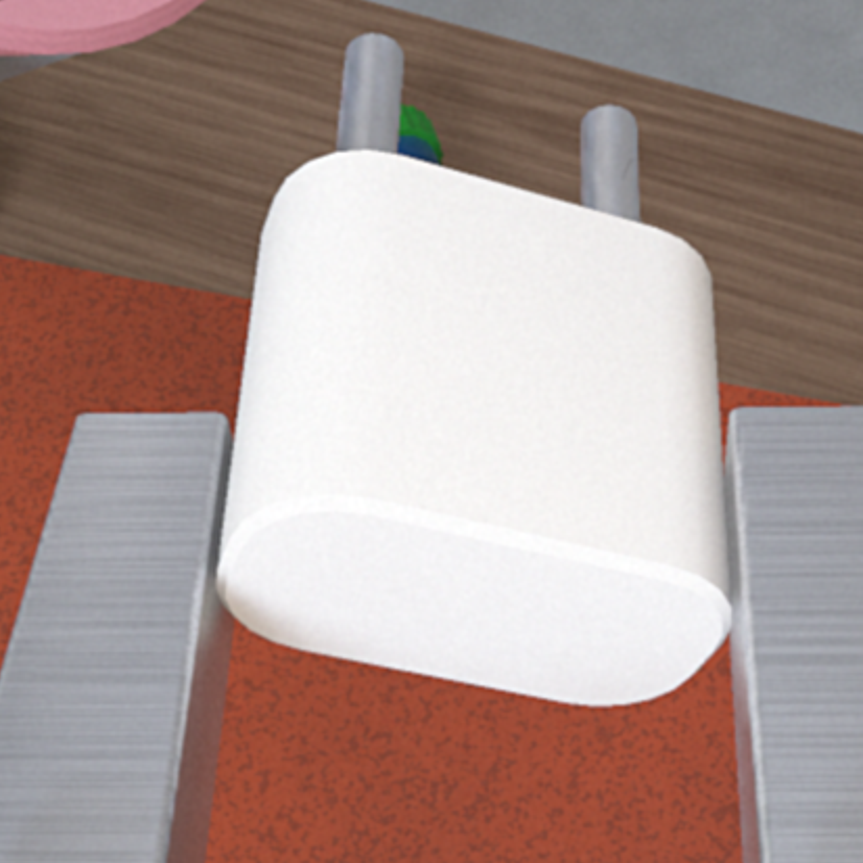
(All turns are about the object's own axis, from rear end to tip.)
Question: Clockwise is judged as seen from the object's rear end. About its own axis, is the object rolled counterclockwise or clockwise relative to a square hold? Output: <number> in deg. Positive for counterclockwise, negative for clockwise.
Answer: -22
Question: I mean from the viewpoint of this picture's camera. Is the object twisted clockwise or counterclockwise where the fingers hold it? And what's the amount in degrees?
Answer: Clockwise, 22 degrees
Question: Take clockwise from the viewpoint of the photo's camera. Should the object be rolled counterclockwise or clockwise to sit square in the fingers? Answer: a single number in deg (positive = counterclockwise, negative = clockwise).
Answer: 22
